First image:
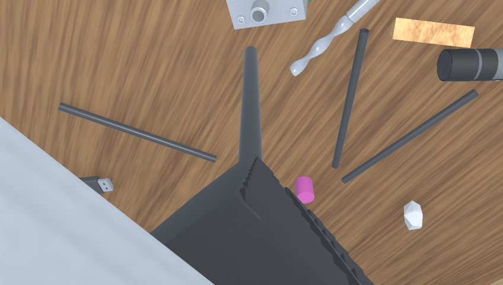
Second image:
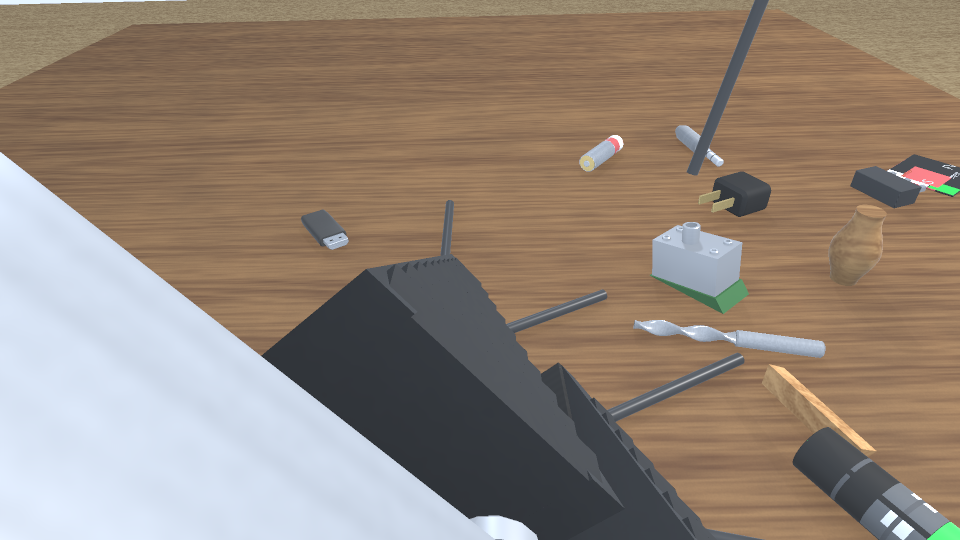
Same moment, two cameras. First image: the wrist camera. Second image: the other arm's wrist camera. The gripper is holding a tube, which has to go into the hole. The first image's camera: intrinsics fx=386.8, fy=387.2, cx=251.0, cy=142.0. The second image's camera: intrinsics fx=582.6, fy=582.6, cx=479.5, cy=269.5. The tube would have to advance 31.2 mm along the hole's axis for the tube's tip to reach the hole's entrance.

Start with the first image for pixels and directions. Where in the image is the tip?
[250, 52]
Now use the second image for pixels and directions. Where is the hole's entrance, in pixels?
[691, 224]
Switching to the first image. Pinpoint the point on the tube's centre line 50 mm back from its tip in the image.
[250, 88]
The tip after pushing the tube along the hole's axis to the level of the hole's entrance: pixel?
[260, 20]
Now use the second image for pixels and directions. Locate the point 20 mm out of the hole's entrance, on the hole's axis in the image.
[693, 191]
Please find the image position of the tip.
[692, 173]
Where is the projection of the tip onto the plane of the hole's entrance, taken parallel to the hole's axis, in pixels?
[689, 226]
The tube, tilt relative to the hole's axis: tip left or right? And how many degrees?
Left, 18.4°
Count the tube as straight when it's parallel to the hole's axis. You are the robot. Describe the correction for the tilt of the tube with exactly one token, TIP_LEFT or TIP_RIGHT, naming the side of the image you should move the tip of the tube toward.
TIP_RIGHT
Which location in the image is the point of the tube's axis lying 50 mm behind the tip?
[730, 78]
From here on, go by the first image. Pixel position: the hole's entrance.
[258, 16]
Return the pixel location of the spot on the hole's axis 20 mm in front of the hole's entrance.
[252, 35]
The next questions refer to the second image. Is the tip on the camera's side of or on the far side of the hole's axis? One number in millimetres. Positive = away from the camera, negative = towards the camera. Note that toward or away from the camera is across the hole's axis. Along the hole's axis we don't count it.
-2.4
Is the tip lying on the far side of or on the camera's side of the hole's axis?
Camera's side
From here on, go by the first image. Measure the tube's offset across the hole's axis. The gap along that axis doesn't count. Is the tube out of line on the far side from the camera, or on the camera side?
On the far side from the camera, 2.0 mm.
